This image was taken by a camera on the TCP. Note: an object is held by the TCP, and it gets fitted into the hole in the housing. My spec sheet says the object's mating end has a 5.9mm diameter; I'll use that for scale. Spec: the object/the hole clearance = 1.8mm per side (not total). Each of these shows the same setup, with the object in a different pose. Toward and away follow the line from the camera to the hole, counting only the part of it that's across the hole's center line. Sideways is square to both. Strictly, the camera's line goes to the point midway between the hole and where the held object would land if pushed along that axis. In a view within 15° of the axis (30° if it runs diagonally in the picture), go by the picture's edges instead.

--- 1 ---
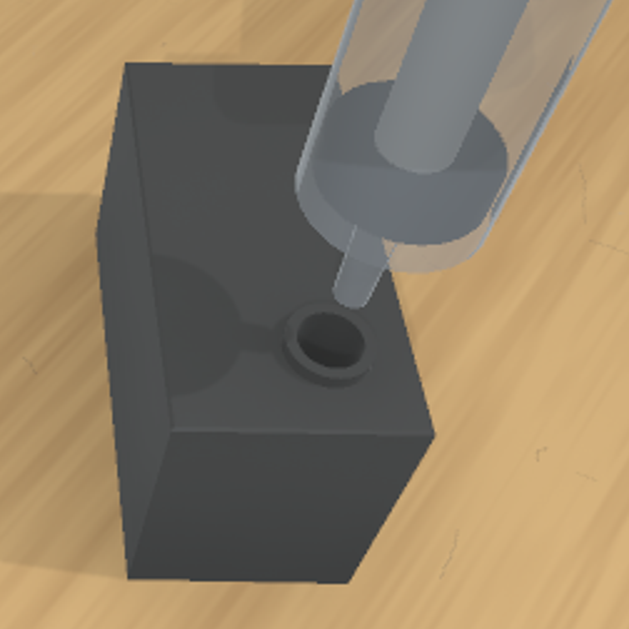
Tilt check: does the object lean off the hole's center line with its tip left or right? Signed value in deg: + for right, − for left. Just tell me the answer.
0

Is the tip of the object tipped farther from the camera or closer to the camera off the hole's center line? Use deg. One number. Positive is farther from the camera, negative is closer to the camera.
0

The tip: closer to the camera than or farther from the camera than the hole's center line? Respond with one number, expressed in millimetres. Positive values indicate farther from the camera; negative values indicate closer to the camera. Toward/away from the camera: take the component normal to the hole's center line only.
0
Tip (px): (350, 294)
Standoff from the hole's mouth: 11 mm

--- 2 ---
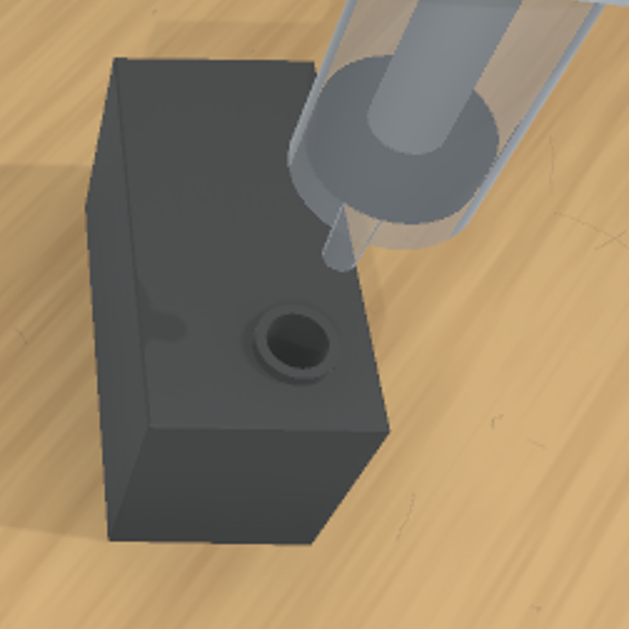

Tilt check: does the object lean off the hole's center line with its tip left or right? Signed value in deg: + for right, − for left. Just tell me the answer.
0

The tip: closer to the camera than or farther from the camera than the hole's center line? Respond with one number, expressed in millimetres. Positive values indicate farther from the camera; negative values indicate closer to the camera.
0
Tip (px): (339, 257)
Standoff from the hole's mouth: 24 mm

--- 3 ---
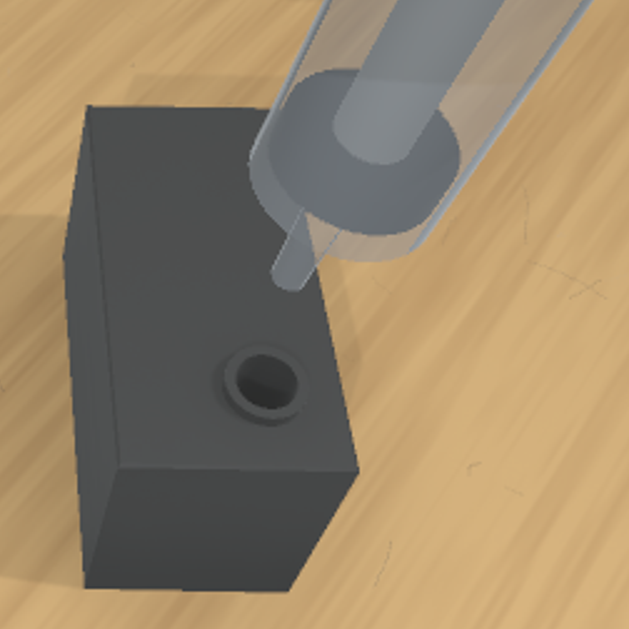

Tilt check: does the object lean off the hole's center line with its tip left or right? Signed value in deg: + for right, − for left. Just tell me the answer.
-5

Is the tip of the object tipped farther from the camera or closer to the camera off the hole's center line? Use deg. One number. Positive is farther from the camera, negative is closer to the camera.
-3

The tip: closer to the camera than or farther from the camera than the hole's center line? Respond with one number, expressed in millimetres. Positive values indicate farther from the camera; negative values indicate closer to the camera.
-2
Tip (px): (288, 276)
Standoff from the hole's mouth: 29 mm

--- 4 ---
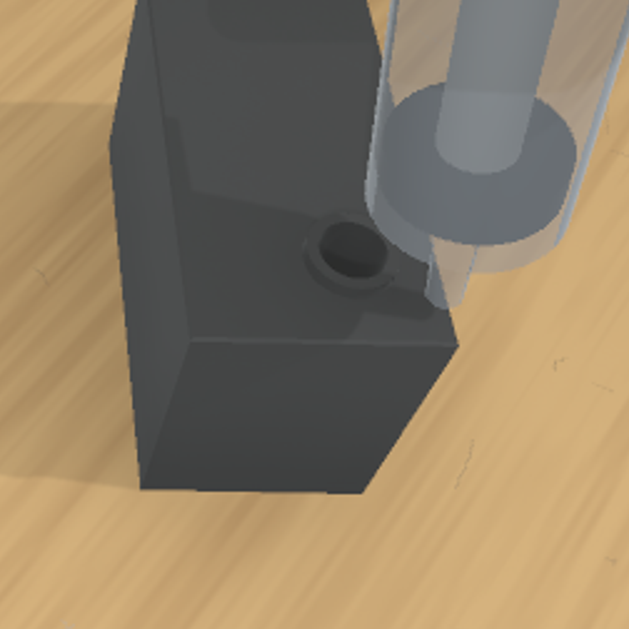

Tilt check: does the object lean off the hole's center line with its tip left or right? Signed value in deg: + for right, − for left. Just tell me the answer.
10

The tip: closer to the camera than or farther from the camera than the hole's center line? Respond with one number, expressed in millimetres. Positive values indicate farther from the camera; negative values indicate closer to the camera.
-1
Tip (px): (444, 294)
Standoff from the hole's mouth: 1 mm

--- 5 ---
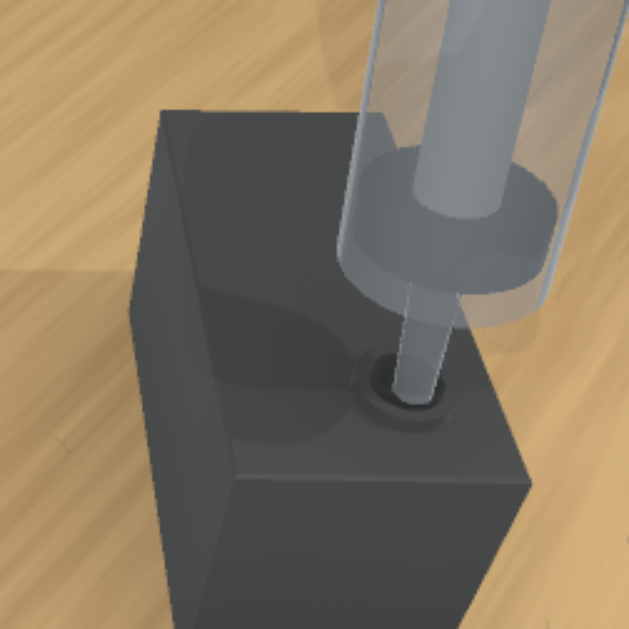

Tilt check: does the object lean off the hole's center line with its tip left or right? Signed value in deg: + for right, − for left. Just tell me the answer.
6

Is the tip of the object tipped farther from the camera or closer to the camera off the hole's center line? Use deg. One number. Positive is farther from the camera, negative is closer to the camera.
-5

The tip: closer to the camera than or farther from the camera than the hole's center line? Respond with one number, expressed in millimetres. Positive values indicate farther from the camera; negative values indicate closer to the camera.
-2
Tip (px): (412, 391)
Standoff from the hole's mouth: 0 mm

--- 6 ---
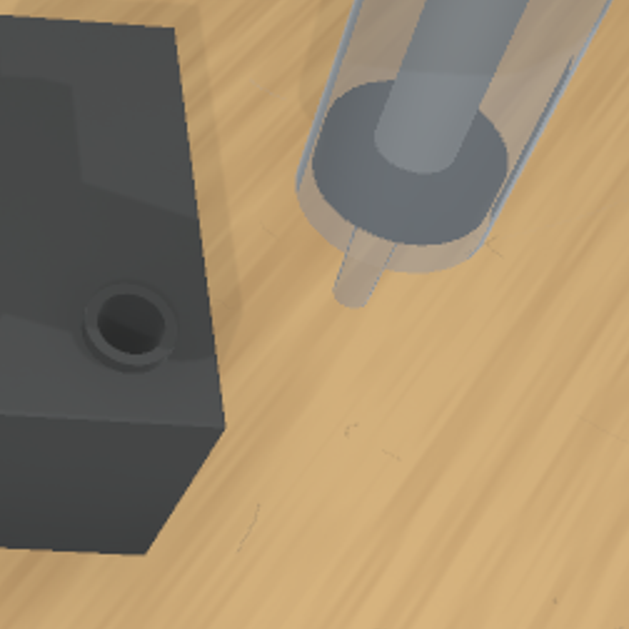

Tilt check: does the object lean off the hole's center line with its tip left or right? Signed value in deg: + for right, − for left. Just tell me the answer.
7

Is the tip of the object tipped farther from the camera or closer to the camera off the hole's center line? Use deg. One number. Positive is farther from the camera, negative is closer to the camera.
-2

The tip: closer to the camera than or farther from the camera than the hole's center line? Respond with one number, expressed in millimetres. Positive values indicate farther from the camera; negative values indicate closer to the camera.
17
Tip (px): (350, 294)
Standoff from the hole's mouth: 7 mm

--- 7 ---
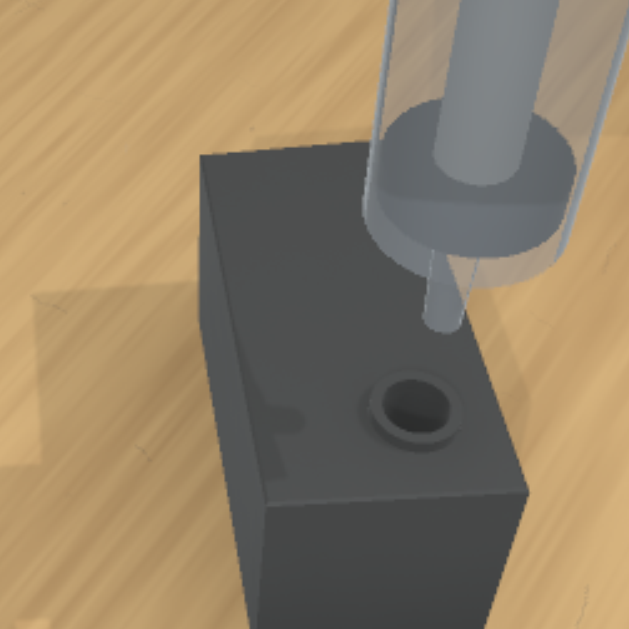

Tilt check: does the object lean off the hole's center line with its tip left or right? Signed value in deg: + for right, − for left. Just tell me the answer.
0

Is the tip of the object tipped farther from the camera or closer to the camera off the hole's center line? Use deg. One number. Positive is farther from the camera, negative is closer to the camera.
0

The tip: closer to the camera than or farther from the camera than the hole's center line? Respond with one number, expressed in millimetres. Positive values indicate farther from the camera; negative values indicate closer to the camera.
-2
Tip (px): (442, 319)
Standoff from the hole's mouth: 23 mm

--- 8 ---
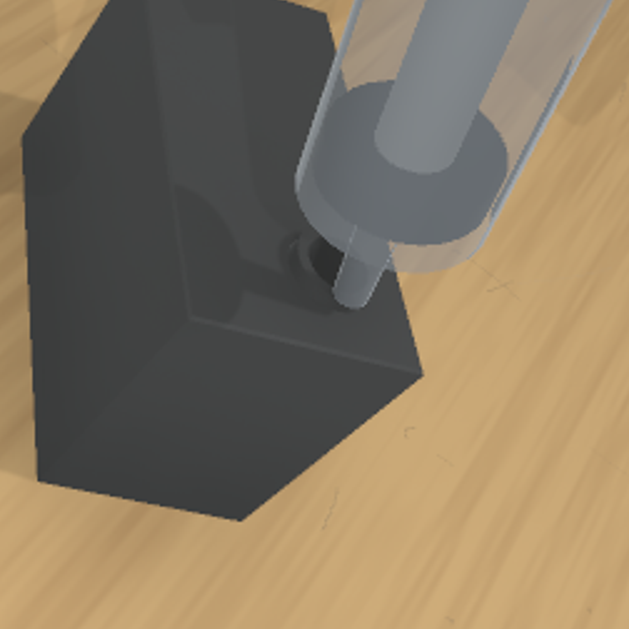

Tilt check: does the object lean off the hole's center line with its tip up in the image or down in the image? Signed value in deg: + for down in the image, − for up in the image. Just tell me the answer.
15

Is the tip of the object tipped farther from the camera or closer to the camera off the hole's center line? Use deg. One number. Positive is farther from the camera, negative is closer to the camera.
14

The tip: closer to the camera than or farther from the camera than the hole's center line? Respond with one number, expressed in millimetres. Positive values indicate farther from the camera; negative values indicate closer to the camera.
-4
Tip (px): (350, 294)
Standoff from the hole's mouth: 1 mm
